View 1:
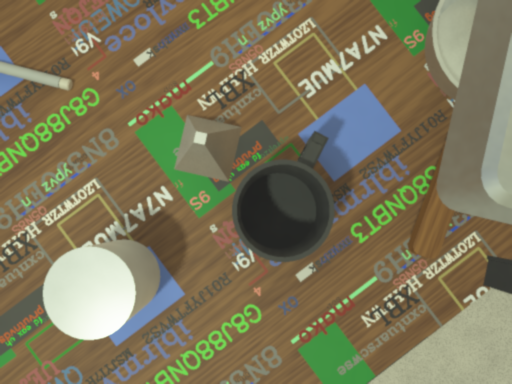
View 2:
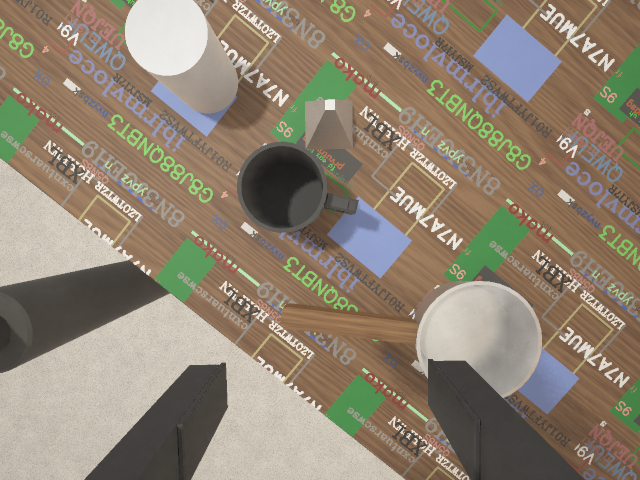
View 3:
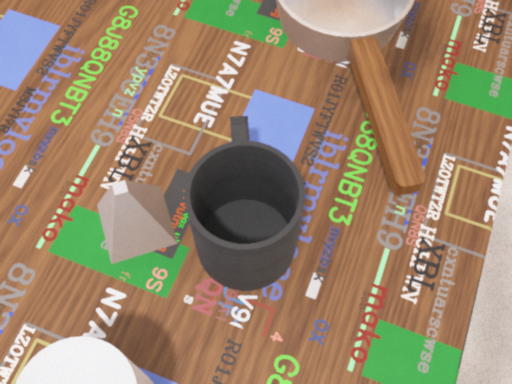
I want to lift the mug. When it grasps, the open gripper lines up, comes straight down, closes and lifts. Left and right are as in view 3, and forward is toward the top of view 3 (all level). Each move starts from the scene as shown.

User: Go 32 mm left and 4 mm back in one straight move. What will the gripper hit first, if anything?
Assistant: Nothing

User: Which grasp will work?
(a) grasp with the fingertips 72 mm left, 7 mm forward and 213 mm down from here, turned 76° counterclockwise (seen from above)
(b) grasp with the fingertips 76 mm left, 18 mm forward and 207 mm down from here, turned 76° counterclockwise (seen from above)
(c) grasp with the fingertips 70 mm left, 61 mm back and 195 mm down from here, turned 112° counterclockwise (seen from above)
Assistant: (a)

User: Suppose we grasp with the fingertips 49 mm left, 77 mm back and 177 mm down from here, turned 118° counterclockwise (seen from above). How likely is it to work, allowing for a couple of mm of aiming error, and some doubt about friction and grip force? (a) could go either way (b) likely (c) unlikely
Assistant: a

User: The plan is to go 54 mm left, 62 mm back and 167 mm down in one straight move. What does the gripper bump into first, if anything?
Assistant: The mug

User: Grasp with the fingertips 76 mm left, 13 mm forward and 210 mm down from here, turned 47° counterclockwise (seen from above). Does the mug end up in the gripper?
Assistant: No

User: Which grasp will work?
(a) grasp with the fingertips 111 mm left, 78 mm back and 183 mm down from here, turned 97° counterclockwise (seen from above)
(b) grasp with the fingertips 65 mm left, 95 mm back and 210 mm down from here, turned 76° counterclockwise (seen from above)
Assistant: (a)
